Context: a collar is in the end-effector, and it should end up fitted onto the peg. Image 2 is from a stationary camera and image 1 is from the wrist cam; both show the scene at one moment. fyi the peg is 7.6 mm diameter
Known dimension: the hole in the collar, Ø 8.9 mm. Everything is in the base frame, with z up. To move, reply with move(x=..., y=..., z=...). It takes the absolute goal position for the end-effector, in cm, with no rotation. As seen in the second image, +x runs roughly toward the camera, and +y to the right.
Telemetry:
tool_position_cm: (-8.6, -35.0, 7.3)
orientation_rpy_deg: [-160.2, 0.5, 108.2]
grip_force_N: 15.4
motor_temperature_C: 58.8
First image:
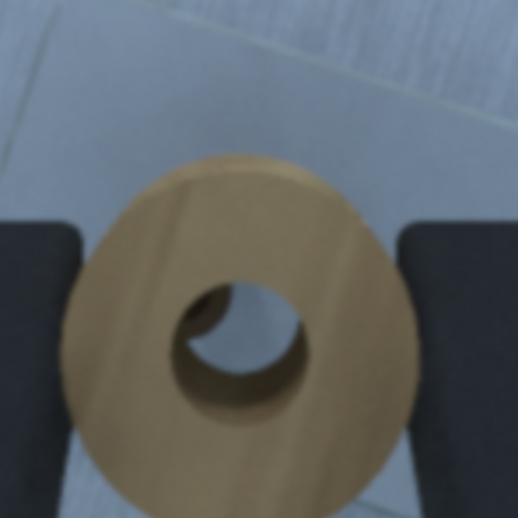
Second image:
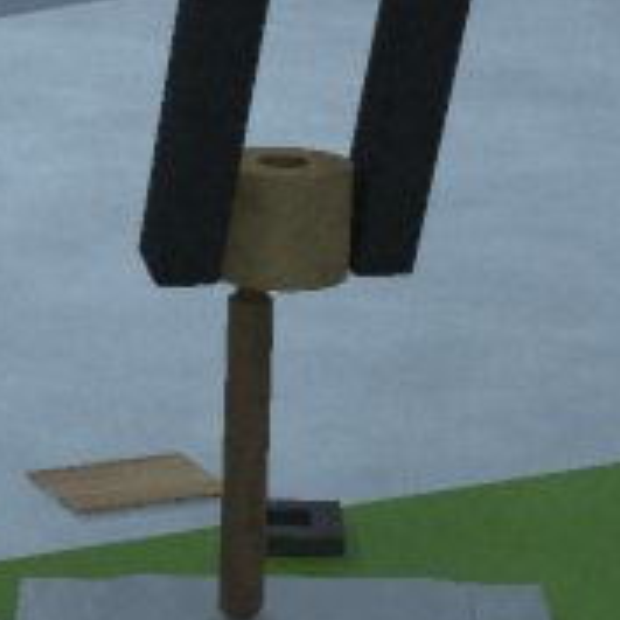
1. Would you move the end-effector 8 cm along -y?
move(x=-8.6, y=-43.0, z=7.3)

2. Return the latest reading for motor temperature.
58.8 C
